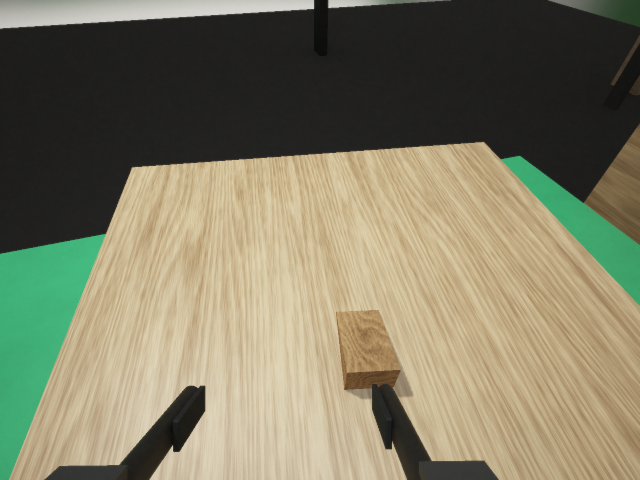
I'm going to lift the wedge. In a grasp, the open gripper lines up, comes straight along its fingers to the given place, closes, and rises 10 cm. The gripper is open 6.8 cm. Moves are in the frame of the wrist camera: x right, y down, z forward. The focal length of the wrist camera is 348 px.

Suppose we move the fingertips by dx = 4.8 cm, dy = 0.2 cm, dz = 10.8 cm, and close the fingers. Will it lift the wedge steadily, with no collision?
Yes

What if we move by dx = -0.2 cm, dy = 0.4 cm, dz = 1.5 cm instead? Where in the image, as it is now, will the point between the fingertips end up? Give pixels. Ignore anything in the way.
(287, 392)

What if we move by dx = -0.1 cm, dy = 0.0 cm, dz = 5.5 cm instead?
(295, 352)

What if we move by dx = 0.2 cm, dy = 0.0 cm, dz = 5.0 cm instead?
(301, 356)

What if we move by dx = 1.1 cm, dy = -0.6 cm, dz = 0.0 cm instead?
(316, 383)

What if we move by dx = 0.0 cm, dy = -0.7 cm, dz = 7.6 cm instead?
(299, 331)

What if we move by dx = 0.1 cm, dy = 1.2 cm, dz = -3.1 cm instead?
(284, 478)

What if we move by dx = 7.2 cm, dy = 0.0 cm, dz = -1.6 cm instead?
(483, 417)

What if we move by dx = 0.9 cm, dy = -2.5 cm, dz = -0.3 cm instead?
(309, 337)
